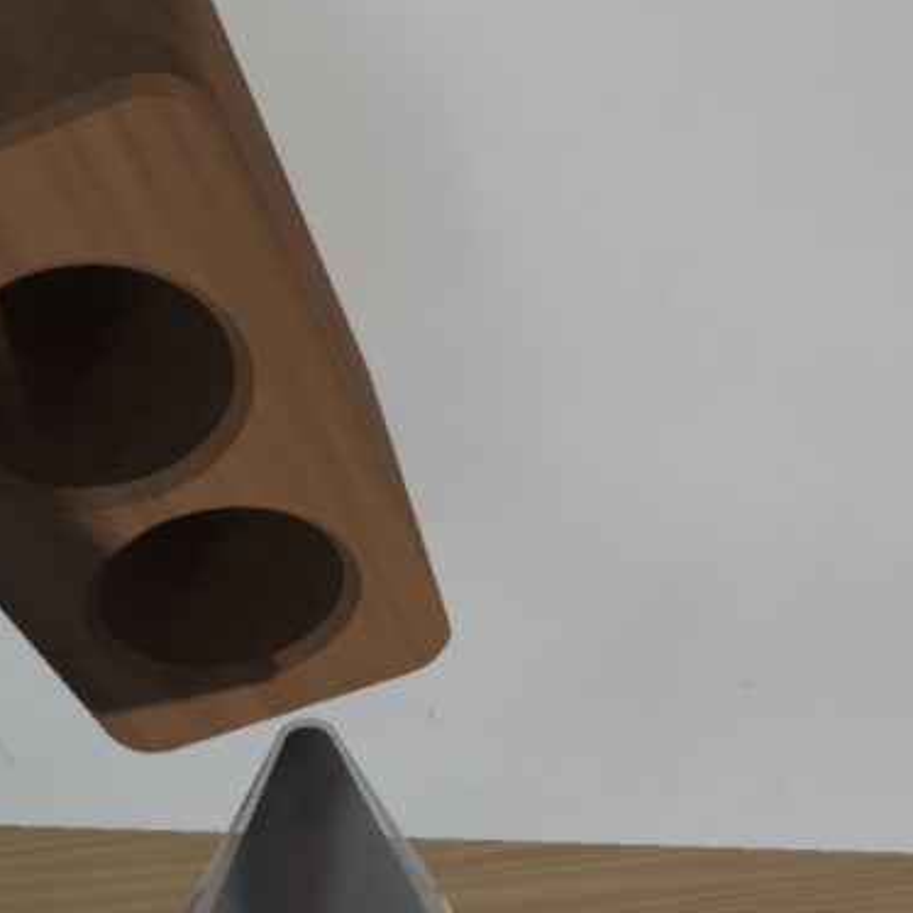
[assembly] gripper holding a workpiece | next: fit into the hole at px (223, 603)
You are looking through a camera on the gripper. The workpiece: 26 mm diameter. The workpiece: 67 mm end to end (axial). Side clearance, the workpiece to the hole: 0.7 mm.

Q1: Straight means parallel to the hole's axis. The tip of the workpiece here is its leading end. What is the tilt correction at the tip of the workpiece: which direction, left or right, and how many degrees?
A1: Left, 7°
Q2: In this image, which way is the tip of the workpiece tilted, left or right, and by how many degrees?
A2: Right, 7 degrees
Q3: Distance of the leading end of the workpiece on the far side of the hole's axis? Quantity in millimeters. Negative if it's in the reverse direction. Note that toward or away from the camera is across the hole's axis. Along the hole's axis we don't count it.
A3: 15
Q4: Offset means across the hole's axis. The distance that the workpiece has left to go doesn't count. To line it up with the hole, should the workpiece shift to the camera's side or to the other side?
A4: the camera's side
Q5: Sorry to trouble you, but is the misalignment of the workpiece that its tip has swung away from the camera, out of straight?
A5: Yes
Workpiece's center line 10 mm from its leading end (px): [311, 814]
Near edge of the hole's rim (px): [207, 520]
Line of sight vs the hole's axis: 52°
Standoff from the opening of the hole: 9 mm
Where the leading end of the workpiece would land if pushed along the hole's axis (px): [295, 671]
